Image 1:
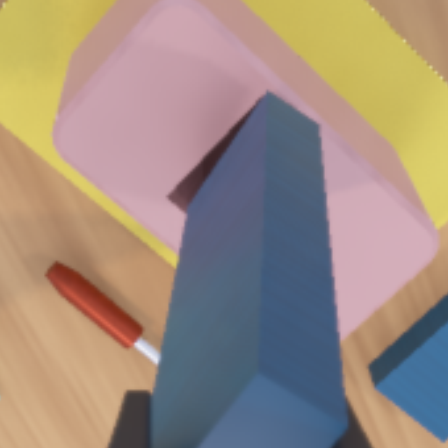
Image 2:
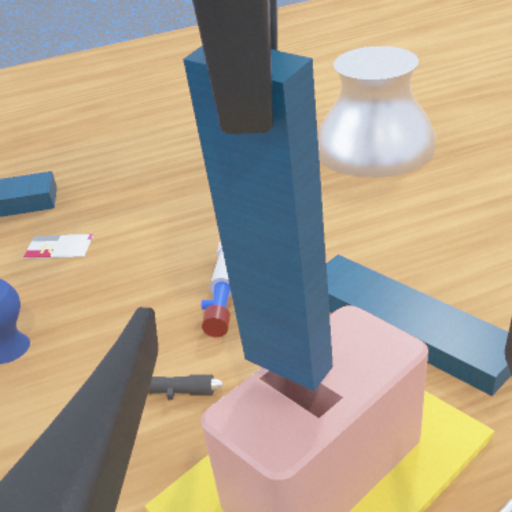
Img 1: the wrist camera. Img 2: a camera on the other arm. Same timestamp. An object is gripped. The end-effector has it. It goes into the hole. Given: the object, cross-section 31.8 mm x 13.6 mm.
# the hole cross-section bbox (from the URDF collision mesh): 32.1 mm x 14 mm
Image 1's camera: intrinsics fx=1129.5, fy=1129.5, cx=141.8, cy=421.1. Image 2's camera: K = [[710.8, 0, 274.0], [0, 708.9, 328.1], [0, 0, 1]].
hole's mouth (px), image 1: (234, 167)
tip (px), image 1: (251, 166)
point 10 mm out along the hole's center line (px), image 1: (237, 183)
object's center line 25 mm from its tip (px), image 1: (249, 208)
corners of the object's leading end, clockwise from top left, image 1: (267, 89), (319, 124), (237, 238), (187, 207)
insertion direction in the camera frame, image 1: [0.01, -0.54, 0.84]
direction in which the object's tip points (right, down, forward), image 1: [0.10, -0.53, 0.84]
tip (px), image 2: (288, 363)
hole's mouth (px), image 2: (300, 387)
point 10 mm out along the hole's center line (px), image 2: (298, 369)
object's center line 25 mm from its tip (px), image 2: (282, 318)
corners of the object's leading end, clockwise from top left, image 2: (264, 336), (333, 366), (314, 391), (244, 359)
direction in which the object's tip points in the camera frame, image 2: [0.10, 0.68, 0.73]
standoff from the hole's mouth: 10.7 mm
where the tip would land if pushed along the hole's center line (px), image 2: (290, 382)
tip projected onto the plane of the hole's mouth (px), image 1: (248, 150)

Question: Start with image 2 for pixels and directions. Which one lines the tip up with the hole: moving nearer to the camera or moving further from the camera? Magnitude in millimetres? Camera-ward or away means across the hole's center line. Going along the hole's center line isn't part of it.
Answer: 3.4 mm nearer

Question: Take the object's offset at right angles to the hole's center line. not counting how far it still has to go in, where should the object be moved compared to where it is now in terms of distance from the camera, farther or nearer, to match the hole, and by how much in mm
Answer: nearer, 3.4 mm

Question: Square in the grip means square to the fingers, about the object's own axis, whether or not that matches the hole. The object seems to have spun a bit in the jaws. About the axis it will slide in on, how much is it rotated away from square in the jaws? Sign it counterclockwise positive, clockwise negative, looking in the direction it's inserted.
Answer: -31.5°

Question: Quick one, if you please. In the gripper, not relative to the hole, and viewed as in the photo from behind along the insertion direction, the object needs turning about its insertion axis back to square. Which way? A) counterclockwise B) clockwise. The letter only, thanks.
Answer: A

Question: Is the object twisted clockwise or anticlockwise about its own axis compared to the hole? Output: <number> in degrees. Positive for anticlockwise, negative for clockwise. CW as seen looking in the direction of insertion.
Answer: 10.2

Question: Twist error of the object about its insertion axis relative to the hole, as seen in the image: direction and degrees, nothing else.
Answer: counterclockwise 10.2°

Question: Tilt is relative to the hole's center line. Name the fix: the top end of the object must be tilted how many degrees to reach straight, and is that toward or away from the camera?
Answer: 5.1 degrees away from the camera

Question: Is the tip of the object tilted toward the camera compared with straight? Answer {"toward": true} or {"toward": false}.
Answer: {"toward": false}
